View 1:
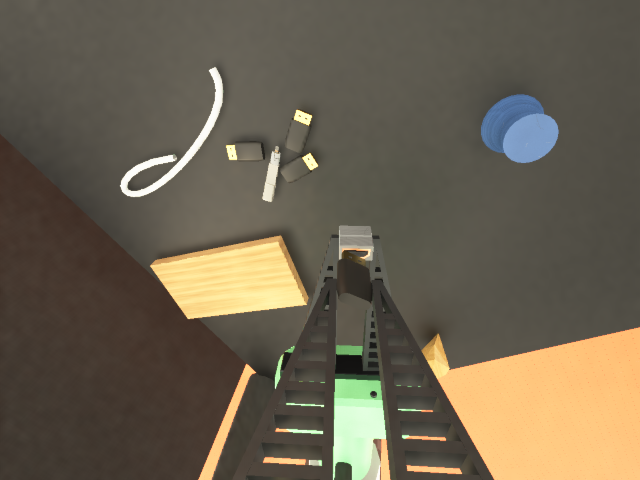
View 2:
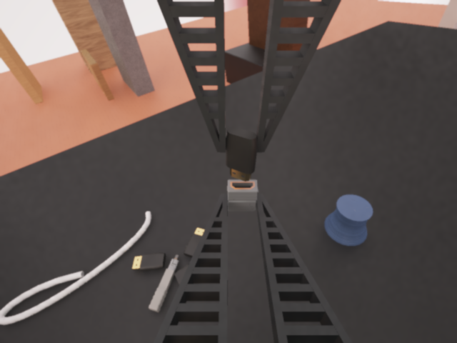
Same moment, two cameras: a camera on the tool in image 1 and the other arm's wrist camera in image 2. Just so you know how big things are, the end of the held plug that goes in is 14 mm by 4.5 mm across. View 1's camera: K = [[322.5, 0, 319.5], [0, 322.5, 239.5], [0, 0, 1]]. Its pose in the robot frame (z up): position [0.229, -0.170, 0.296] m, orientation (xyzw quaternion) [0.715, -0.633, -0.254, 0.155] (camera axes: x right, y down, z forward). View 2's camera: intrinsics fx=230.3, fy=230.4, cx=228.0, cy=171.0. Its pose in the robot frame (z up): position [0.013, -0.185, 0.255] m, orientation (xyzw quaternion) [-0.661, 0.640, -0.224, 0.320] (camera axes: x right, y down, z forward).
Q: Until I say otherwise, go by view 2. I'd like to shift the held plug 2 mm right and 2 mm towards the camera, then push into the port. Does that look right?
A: No. Roll the held plug 27° counterclockwise, as seen from its back end. Then make that move, and slide it straight in.
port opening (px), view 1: [356, 253]
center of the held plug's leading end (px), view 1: [352, 257]
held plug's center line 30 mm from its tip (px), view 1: [354, 294]
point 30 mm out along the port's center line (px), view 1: [358, 288]
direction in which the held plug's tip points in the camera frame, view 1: [0.06, -0.56, 0.82]
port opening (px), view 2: [242, 185]
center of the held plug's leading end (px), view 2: [239, 177]
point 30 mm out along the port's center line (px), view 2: [244, 151]
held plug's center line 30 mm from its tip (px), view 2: [241, 140]
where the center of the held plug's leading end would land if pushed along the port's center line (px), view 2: [239, 183]
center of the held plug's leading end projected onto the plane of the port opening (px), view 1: [352, 250]
